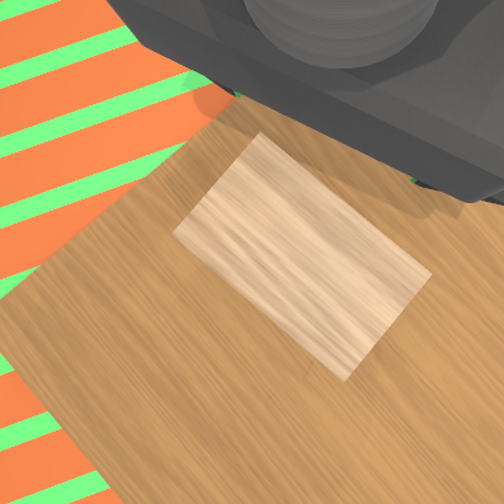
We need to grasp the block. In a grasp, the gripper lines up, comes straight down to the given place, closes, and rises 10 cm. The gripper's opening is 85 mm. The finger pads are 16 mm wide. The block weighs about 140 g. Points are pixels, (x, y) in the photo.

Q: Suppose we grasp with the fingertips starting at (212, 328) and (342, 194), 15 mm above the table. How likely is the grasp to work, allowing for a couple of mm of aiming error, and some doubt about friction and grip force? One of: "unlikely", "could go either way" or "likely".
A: likely
